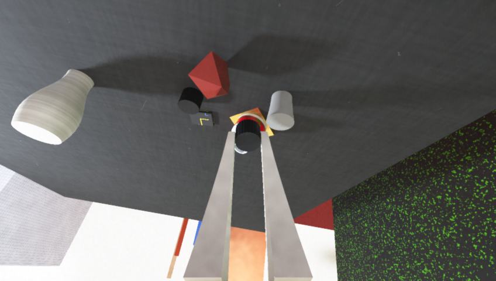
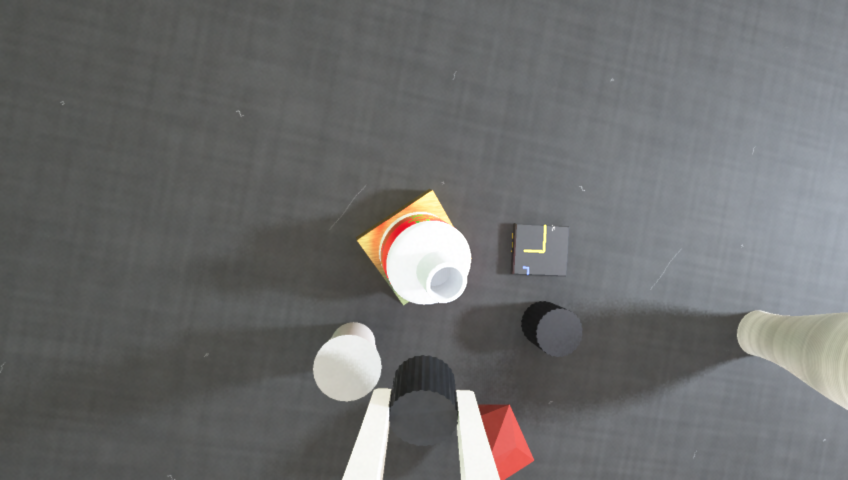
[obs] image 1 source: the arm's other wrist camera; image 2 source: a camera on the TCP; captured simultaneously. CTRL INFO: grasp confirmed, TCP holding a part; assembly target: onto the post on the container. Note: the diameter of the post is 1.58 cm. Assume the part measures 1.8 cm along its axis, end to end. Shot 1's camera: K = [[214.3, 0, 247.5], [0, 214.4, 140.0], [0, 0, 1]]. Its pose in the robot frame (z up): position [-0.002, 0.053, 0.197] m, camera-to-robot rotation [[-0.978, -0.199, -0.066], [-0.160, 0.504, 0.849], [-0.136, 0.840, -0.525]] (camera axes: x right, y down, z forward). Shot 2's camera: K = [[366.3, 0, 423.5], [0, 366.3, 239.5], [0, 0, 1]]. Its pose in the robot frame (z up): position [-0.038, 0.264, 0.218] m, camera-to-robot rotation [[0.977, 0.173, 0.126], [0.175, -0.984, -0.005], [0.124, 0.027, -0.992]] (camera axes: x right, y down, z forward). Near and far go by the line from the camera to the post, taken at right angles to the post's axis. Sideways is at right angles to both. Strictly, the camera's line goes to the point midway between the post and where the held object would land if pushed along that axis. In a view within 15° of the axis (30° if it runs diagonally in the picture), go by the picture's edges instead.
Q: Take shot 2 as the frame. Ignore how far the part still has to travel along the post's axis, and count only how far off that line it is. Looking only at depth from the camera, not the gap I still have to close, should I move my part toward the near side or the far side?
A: Toward the near side.

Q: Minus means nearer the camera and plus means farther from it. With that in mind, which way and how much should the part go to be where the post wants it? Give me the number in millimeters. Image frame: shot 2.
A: -25.1 mm

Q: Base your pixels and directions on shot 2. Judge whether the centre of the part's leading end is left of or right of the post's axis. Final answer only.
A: left

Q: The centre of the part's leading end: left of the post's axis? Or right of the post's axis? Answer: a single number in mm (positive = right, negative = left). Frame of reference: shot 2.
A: -25.6

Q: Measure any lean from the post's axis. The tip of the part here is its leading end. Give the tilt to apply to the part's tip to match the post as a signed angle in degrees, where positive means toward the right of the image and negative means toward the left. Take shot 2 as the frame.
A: -16°
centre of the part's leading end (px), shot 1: (247, 129)
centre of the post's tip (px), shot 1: (240, 148)
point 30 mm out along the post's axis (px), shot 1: (230, 169)
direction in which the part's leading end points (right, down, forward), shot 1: [0.00, -0.66, 0.75]
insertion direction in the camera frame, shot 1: [0.30, -0.64, 0.70]
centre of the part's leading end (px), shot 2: (424, 381)
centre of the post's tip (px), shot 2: (446, 283)
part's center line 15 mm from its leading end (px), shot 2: (423, 412)
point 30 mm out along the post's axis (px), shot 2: (482, 323)
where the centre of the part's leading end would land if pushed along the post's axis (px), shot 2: (418, 368)
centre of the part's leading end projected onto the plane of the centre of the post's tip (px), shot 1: (250, 124)

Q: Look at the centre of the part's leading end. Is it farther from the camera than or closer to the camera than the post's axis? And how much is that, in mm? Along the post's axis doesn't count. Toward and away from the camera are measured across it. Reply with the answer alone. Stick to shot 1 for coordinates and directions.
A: closer, 35.8 mm

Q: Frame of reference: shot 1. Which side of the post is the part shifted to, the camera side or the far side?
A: The camera side, 35.8 mm.
